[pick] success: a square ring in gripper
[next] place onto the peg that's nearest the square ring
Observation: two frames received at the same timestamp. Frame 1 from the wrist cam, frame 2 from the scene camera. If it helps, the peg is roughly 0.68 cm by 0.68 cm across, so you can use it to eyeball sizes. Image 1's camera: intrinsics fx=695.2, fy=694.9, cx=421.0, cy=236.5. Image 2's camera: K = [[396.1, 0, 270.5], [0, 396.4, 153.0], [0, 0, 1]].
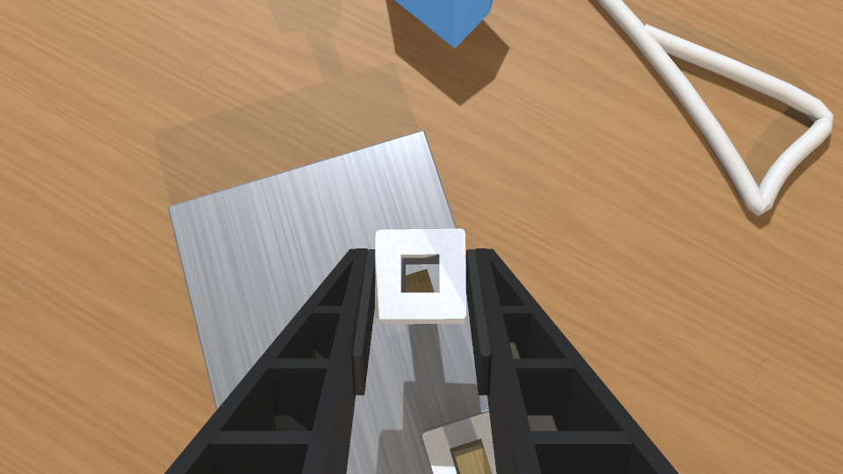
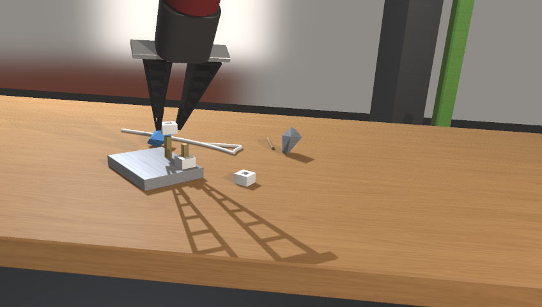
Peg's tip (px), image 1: (417, 286)
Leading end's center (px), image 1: (423, 282)
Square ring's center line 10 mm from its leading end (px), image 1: (420, 275)
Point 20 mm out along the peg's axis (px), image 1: (415, 272)
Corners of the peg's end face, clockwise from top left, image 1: (399, 277), (427, 268), (435, 295), (408, 304)
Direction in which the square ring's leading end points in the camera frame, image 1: [0.06, 0.21, 0.98]
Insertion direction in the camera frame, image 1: [0.01, 0.21, 0.98]
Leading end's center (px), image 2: (168, 132)
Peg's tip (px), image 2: (167, 136)
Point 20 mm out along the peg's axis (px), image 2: (167, 121)
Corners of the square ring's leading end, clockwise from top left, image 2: (159, 131), (174, 130), (177, 133), (162, 135)
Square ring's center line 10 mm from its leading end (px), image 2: (168, 125)
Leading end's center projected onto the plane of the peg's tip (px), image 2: (168, 136)
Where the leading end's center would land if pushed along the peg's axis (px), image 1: (423, 284)
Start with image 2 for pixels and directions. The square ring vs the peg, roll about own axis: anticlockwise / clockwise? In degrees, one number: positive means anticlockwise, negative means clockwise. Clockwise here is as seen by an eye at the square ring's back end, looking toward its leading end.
-17
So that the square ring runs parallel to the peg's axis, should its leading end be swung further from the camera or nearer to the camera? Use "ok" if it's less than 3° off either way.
ok
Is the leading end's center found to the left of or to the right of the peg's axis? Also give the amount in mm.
Right, 1 mm
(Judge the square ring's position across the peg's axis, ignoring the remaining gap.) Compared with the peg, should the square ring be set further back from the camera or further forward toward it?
Further forward
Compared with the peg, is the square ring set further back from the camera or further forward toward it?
Further back
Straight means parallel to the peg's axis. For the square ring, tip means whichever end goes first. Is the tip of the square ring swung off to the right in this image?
Yes.
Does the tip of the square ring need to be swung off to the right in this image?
No.
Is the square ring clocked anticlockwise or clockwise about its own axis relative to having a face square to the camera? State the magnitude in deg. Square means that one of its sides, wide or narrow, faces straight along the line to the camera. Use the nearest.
Unclear from this view: somewhere between 5° clockwise and 26° anticlockwise. A closer look or another angle would help.
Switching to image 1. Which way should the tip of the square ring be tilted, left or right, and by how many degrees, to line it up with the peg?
Left, 2 degrees
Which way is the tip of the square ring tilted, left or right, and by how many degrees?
Right, 2 degrees
